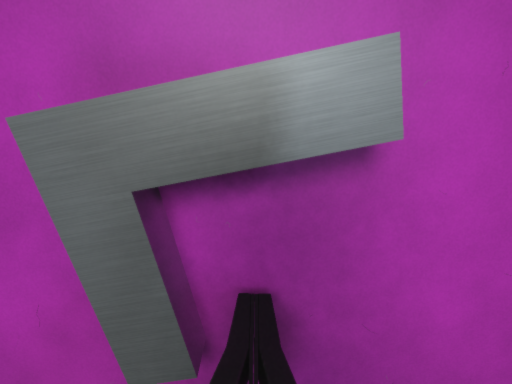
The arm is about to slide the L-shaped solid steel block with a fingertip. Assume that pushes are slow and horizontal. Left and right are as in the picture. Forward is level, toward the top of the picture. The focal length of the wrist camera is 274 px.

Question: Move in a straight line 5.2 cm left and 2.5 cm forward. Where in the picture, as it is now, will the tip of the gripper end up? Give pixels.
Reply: (109, 249)

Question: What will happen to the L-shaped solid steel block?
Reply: It slides, and turns clockwise by about 30° (seen from above).

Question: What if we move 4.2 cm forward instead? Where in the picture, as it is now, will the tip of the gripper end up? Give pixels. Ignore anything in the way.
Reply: (254, 204)

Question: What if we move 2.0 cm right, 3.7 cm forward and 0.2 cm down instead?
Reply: (310, 217)

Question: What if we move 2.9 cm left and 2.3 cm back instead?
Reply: (183, 352)
